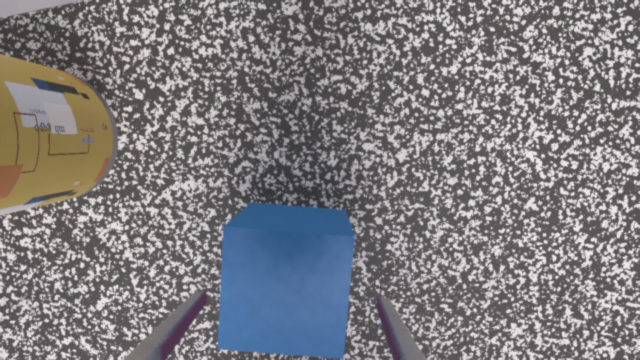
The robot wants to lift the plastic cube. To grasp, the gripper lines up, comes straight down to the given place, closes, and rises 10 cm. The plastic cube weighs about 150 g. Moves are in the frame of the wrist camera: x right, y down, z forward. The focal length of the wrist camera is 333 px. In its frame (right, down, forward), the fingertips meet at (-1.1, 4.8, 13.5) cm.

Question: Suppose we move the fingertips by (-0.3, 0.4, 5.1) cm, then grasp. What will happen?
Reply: It's held firmly, and lifts cleanly.
